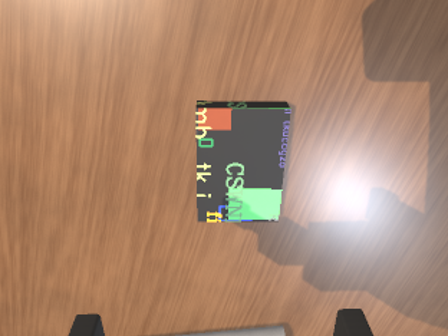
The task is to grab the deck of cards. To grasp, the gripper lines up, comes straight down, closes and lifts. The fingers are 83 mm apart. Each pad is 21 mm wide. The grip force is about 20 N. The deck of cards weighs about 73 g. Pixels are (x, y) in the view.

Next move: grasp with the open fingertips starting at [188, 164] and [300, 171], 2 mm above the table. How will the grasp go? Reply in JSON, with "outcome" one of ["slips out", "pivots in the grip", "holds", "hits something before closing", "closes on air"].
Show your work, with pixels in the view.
Way in: clear.
The fingers overlap it by 15 mm from their tips.
Width at the pads: 62 mm
Once gripped, the pads press on it head-on.
Weight: about 73 g
Center of mass: [239, 164], 5 mm horizontally from the middle of where it's gripped
The pads can hold that.
Answer: {"outcome": "holds"}
